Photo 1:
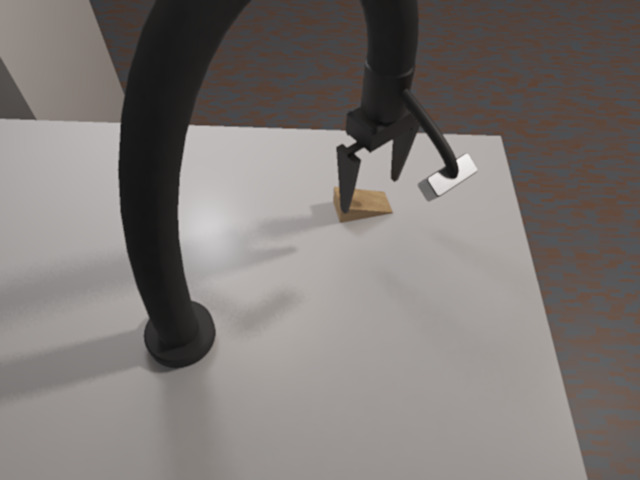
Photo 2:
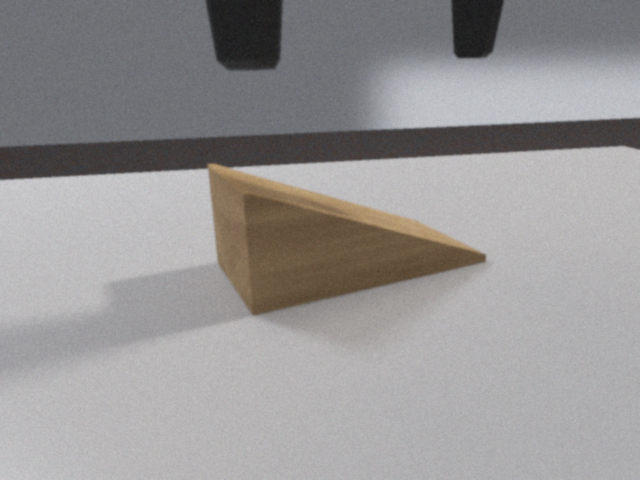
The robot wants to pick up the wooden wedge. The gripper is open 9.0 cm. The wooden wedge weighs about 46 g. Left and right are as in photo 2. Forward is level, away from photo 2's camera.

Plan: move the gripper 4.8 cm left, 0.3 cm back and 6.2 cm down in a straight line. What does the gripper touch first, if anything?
The wooden wedge
